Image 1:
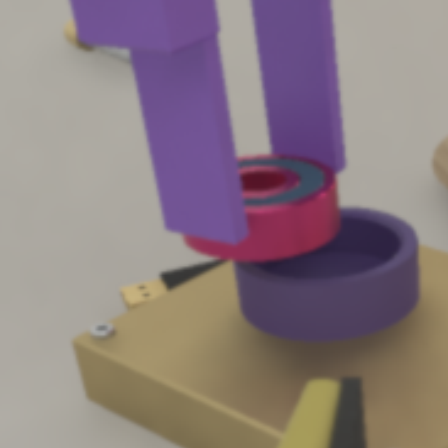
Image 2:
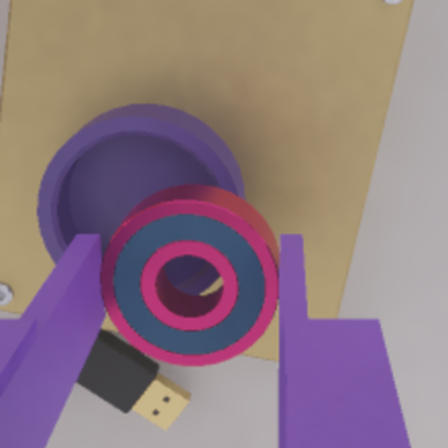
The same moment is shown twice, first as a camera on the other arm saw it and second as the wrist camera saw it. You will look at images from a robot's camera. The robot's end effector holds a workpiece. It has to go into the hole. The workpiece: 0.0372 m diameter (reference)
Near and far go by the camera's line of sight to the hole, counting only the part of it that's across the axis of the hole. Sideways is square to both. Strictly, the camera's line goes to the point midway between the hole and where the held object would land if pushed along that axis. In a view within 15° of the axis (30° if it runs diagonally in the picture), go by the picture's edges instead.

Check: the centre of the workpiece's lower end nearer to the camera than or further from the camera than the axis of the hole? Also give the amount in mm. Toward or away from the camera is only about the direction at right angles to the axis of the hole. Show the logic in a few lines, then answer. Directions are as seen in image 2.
Image 2: leading end at (196, 265), hole at (139, 217)
Image 1: leading end at (262, 227), hole at (325, 243)
Let g be the gap along the axis, d the offset away from image 2's camera, and s the offset to the right in image 2
s ≈ 15.7 mm
In image 2 it looks 3.6 mm out along the axis: 0.36 g + 0.93 d - 0.1 s = 3.6
In image 1 it looks 4.8 mm out along the axis: 0.91 g + 0.35 d - 0.23 s = 4.8
Solving: g = 8.3 mm, d = 2.3 mm
Final answer: further, 2.3 mm
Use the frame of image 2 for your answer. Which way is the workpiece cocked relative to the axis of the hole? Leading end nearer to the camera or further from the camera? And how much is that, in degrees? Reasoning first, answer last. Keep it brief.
Leading end at (196, 265)
10 mm back along its center line: (190, 283)
If it were straight, that would be at (191, 283)
The difference has a component of 0.3 px further from the camera
At about 4.44 px/mm, that's 0.3 / 4.44 = 0.1 mm
Its back end leans asin(0.1 / 10) = 1° that way, so its leading end points nearer to the camera
Final answer: nearer, 1°
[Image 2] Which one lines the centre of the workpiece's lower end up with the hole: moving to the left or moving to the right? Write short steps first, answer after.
Leading end at (196, 265), hole at (139, 217)
Gap along the axis ≈ 8.4 mm
Pushed straight in, it lands at (200, 252)
Its miss has a component of 69.8 px to the right
Scale that way ≈ 4.44 px/mm
Offset = 69.8 / 4.44 = 15.7 mm
Final answer: left
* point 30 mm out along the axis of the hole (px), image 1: (313, 125)
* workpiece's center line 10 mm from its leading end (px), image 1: (257, 187)
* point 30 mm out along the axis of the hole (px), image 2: (112, 267)
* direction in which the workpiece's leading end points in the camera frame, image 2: [0.03, -0.31, 0.95]
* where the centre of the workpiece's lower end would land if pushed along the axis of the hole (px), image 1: (266, 259)
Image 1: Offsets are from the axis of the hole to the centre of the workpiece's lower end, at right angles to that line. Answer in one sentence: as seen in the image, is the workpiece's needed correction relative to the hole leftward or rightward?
Its needed correction is rightward.
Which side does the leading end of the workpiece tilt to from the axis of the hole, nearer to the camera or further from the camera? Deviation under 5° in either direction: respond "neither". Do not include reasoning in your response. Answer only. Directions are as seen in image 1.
neither
